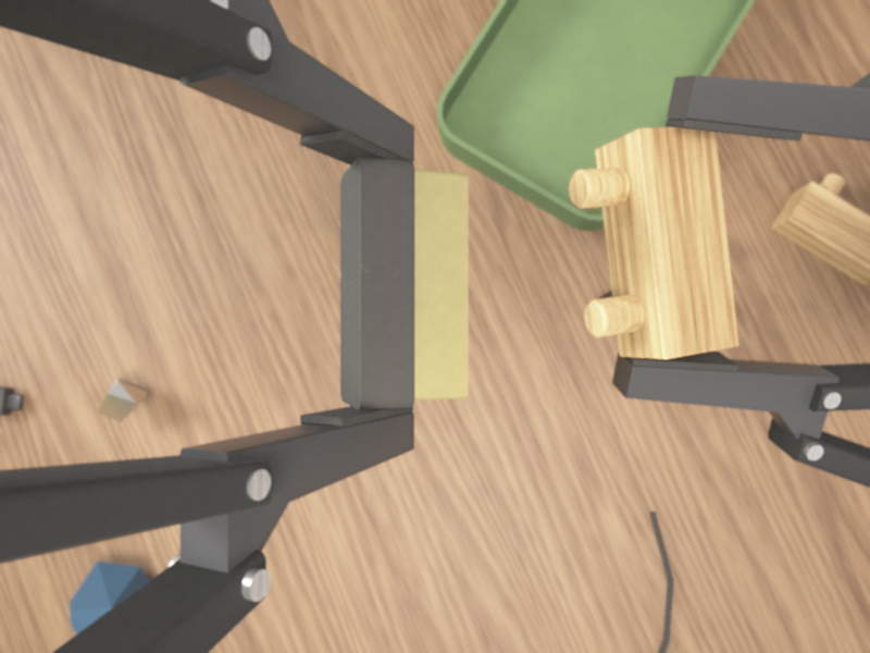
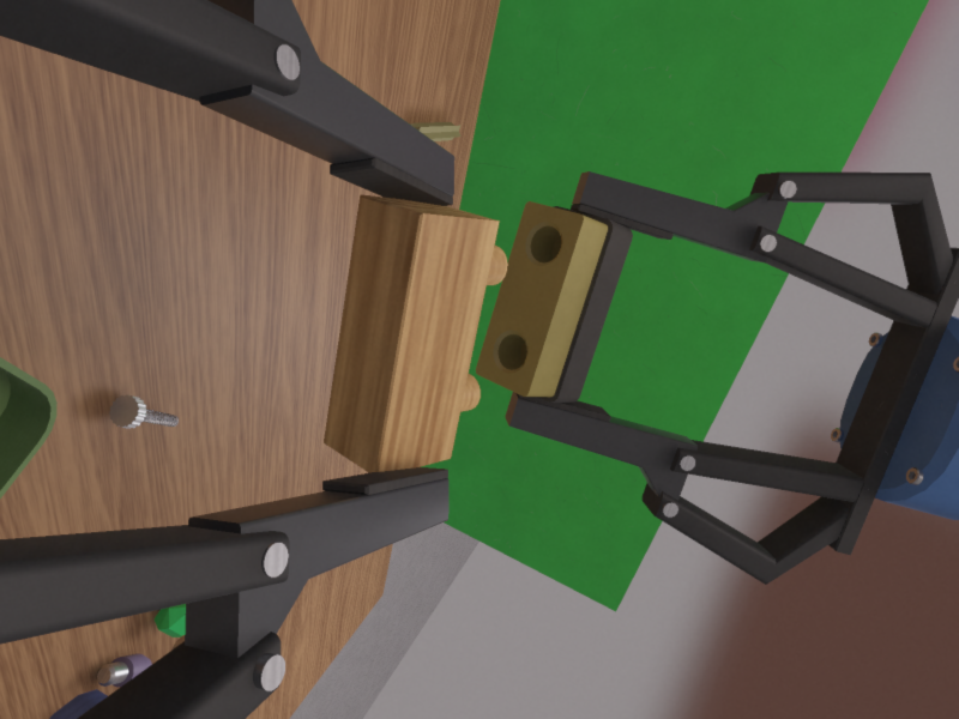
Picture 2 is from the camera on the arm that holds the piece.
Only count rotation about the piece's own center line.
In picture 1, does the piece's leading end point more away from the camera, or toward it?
toward
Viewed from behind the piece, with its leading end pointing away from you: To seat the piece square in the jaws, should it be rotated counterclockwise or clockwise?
counterclockwise
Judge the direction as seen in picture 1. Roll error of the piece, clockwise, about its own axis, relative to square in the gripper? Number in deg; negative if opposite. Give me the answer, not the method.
-19.9
